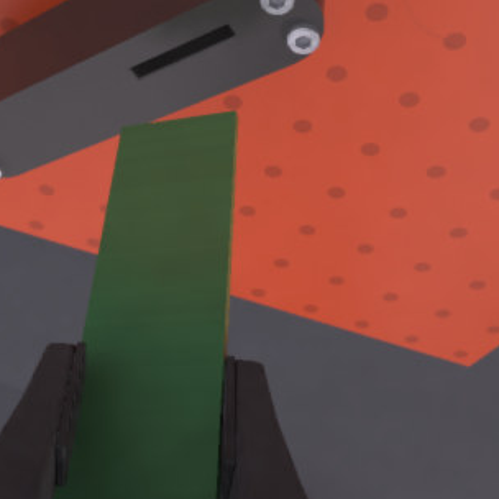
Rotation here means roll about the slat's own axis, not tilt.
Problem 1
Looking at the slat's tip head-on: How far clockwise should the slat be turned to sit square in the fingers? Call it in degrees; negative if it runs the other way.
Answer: -20
